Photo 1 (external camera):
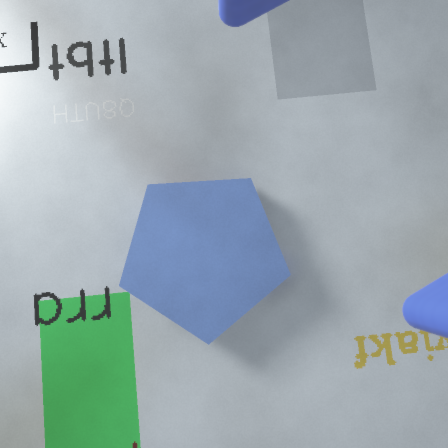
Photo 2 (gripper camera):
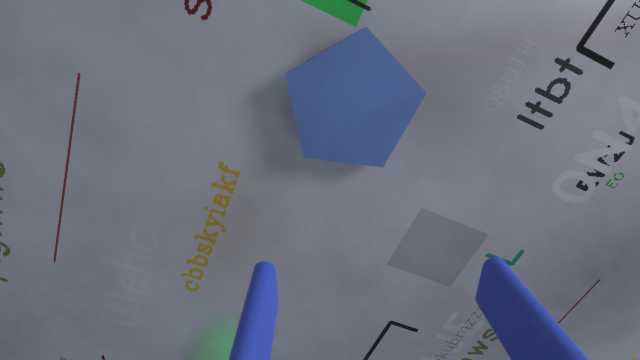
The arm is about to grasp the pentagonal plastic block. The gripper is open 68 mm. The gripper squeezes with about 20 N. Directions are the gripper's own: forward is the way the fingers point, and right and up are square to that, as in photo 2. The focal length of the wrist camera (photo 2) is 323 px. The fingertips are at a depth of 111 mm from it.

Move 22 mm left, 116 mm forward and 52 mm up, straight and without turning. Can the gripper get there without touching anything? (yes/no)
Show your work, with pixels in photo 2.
Path of the gripper's tip: (377, 280) to (312, 82)
Height above the table: 108 mm to -7 mm
After 106 mm, a finger hits the pentagonal plastic block at (385, 118).
Answer: no

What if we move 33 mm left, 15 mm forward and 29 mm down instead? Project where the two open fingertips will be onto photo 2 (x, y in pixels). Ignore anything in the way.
(206, 314) and (368, 311)

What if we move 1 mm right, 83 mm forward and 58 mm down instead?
(298, 265) and (403, 263)

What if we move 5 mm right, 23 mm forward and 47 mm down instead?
(300, 328) and (446, 326)

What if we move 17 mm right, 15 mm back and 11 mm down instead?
(329, 342) and (546, 338)

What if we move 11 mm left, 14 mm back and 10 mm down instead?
(240, 339) and (457, 335)

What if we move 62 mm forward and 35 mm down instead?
(294, 256) and (415, 254)

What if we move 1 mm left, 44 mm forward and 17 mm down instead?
(288, 248) and (427, 245)
